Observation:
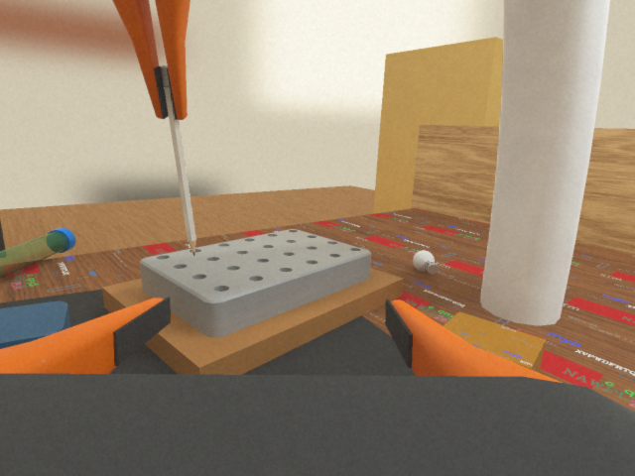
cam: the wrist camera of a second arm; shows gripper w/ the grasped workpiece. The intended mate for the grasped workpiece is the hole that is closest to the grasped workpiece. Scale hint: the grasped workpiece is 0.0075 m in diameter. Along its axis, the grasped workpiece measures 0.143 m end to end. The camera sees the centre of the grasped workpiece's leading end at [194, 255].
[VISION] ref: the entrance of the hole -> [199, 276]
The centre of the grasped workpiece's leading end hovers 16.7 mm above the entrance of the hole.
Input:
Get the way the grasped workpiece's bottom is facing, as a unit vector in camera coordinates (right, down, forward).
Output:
[0.03, 0.94, 0.33]
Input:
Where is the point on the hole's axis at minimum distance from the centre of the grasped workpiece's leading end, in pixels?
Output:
[198, 257]
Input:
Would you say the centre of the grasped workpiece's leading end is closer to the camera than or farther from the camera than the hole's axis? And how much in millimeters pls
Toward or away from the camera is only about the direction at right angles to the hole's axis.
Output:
Can't tell exactly from this view: somewhere between 3.0 mm farther and 13.0 mm farther. A closer look or another angle would help.
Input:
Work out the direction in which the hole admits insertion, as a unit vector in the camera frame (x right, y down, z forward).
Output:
[-0.05, 0.97, 0.25]
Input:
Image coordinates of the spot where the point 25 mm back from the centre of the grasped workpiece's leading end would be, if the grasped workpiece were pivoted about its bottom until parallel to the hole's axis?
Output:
[193, 226]
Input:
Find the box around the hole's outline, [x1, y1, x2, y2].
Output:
[192, 274, 206, 279]
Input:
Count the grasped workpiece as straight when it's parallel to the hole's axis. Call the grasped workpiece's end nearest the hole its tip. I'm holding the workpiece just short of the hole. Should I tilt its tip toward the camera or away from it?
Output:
Toward the camera.
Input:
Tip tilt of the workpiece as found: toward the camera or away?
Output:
As found, the tip is tilted 3° away from the camera.
